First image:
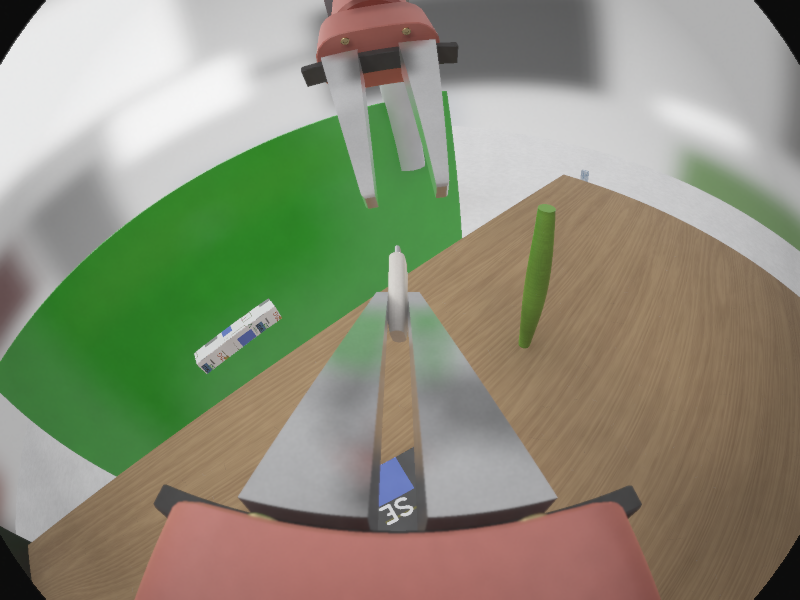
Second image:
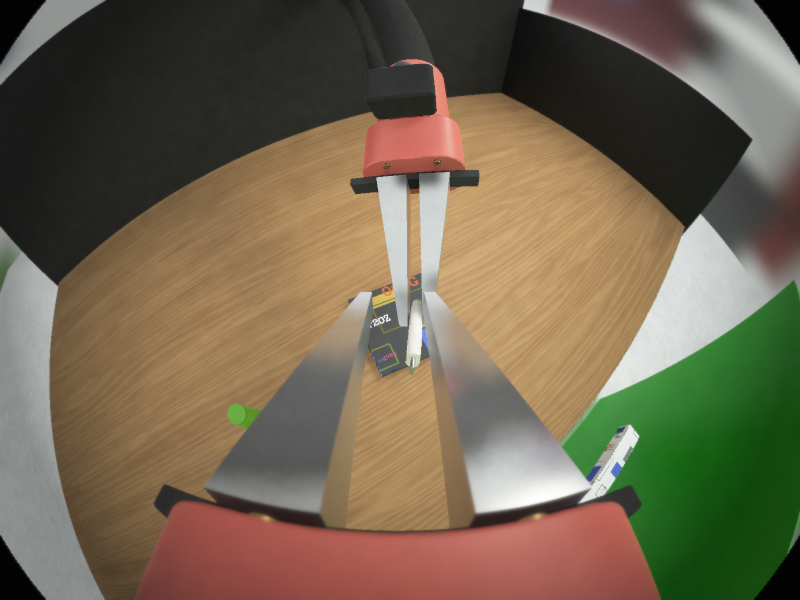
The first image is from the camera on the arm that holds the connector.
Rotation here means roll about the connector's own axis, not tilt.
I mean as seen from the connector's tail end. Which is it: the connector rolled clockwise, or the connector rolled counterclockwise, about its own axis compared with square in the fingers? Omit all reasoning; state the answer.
Counterclockwise
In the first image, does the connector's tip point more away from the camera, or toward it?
Away
